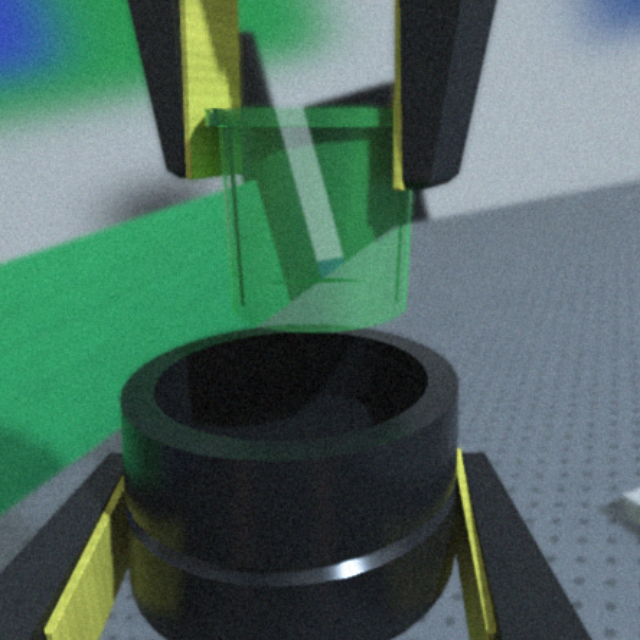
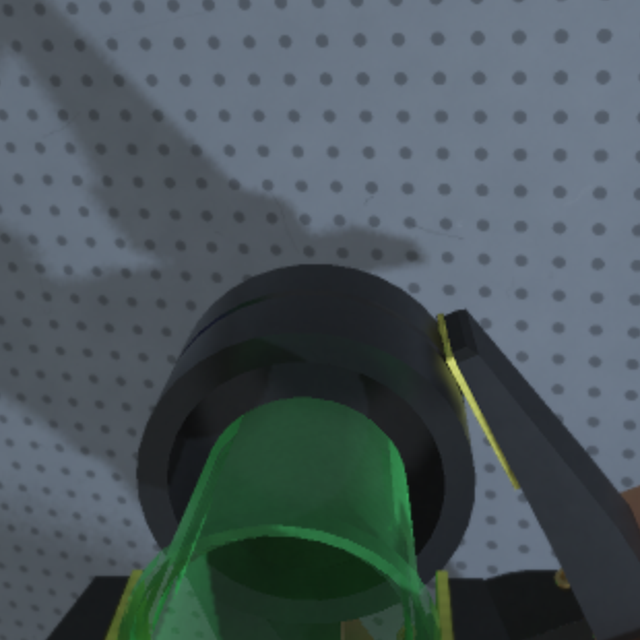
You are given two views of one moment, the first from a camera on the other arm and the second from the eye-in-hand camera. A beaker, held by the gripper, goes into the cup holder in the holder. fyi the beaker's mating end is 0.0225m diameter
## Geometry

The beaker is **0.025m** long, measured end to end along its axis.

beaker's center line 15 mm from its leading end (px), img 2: (292, 579)
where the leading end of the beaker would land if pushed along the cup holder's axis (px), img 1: (320, 361)
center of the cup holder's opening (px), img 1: (294, 375)
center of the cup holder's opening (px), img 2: (305, 487)
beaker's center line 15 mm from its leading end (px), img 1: (319, 191)
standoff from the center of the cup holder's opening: 7.9 mm
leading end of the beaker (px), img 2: (305, 487)
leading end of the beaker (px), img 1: (320, 304)
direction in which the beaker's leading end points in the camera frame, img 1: [0.00, 0.99, 0.14]
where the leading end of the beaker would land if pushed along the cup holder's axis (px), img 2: (311, 448)
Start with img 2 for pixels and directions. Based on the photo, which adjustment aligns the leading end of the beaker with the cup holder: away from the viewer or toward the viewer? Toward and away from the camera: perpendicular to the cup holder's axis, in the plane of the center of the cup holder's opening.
away
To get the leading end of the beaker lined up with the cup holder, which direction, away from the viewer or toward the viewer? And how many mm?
away, 5.5 mm
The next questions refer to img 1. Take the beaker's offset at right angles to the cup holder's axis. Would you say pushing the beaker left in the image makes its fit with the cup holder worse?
No
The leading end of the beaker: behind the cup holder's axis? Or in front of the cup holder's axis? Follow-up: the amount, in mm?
behind, 4.2 mm
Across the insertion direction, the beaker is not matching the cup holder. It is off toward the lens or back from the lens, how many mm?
Back from the lens, 4.2 mm.
